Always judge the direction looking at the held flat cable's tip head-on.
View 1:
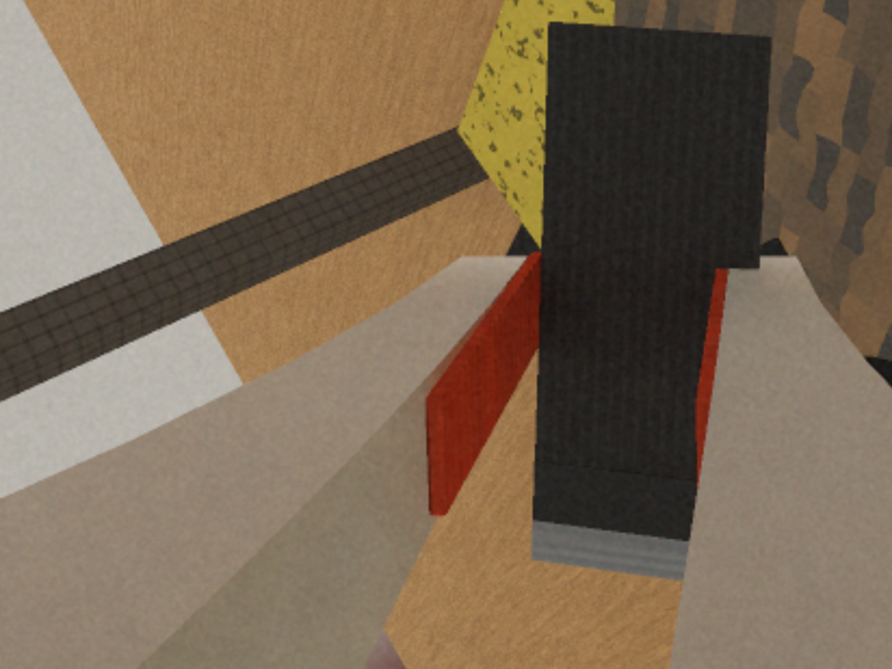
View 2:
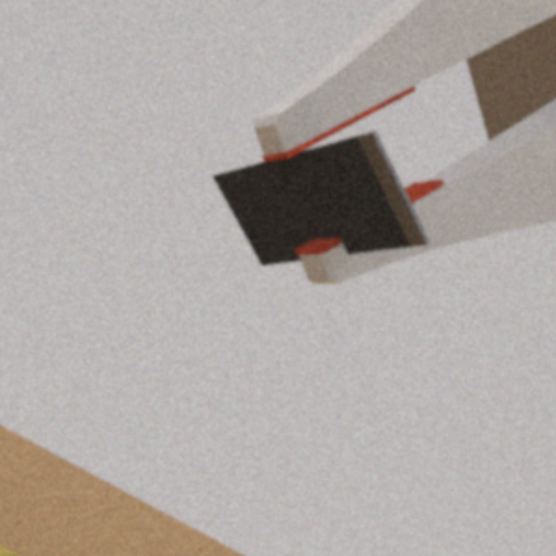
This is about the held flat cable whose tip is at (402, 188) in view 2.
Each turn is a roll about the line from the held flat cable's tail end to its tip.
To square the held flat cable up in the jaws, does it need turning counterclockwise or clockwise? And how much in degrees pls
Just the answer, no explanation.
8° clockwise

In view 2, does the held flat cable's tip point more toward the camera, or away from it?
toward

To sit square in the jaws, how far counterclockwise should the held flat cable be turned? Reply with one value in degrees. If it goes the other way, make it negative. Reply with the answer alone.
-8
